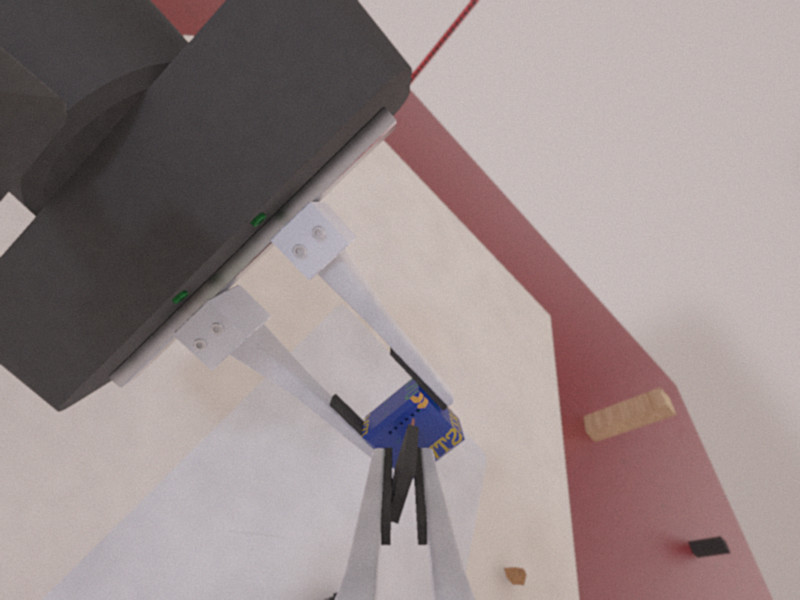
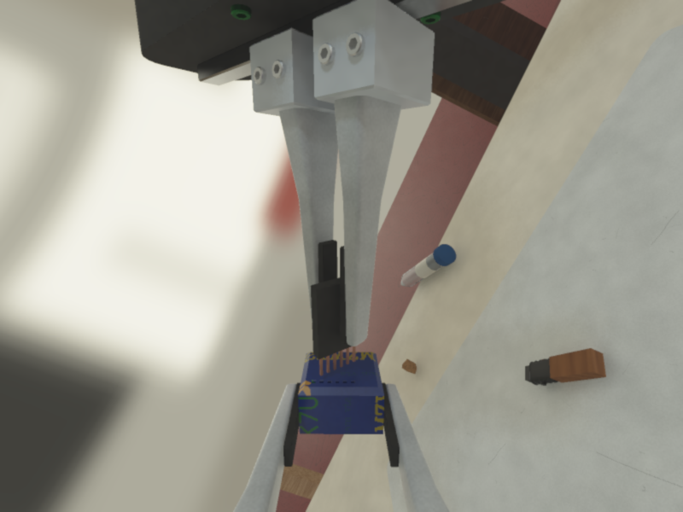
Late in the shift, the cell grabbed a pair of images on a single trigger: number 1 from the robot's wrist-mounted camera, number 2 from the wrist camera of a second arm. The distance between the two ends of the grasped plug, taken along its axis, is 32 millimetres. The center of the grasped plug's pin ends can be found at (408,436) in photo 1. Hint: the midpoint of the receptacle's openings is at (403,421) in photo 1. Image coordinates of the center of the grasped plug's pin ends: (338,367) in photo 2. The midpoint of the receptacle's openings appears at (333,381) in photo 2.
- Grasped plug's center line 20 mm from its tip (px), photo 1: (403,469)
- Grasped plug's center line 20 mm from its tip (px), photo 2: (337,315)
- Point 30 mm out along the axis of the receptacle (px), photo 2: (332,294)
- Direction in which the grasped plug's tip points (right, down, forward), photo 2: [0.01, 0.93, 0.36]
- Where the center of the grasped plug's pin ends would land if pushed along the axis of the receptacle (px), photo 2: (338,374)
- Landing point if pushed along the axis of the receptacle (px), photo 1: (407,431)

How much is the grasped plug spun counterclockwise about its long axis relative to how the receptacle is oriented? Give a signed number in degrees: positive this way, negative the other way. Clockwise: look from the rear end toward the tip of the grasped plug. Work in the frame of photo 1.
32.4

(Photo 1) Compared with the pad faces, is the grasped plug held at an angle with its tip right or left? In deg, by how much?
4.8 degrees right

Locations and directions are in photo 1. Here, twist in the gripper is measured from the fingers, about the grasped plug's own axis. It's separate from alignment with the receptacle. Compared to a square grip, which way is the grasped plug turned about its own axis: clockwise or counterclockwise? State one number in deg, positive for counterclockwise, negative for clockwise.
-17.1

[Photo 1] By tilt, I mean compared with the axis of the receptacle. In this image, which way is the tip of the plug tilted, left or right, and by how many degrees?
Right, 4.7 degrees

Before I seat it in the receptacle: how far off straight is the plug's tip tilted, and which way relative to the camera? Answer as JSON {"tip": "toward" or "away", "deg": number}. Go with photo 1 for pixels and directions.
{"tip": "away", "deg": 5.8}

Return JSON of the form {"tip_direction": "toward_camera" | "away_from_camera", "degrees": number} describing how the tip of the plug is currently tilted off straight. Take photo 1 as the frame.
{"tip_direction": "away_from_camera", "degrees": 5.8}

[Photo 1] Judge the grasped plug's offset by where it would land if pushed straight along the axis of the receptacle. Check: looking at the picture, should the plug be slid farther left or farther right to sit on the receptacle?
Farther left

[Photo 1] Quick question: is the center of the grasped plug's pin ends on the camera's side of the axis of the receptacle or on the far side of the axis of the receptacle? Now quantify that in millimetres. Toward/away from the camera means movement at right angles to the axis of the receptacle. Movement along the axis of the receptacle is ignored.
4 mm to the far side

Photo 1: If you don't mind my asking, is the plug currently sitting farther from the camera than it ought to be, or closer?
farther

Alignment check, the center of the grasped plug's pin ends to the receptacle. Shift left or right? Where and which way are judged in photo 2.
Left

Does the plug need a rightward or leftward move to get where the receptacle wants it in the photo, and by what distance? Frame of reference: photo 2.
Leftward, 2 mm
